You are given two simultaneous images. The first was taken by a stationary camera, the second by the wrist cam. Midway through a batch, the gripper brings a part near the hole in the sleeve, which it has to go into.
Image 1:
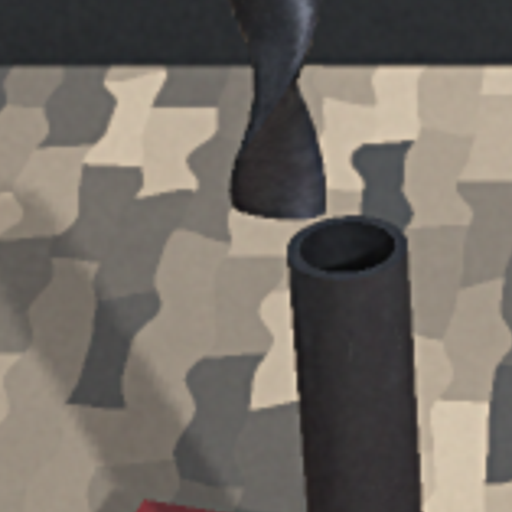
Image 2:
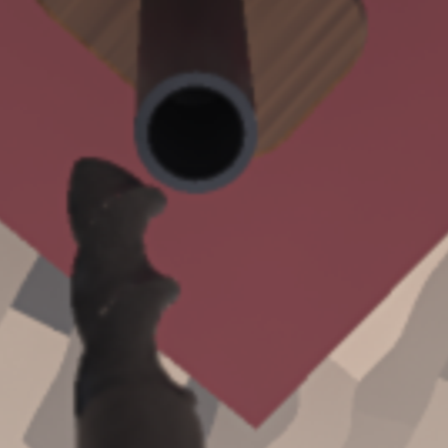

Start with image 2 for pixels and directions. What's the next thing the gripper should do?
Swing the part's tail end 3° to the left, pivoting on its leading end. Move the part 8.2 mm to the right and 3.2 mm toward the viewer. Then guide it straight in.
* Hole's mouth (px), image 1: (347, 247)
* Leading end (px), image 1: (278, 208)
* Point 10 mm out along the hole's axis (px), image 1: (342, 167)
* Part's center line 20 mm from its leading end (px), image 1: (274, 37)
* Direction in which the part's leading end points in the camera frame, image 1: [-0.04, 0.90, 0.44]
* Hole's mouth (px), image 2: (195, 133)
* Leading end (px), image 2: (115, 188)
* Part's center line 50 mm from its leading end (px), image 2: (133, 377)
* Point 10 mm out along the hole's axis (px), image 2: (196, 163)
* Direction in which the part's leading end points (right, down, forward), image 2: [-0.06, -0.48, 0.88]
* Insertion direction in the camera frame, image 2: [-0.01, -0.48, 0.88]
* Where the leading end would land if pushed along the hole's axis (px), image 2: (117, 161)
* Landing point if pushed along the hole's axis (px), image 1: (283, 279)
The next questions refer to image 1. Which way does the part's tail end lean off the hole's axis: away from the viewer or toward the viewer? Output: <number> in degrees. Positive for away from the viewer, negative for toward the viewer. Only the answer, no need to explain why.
+1
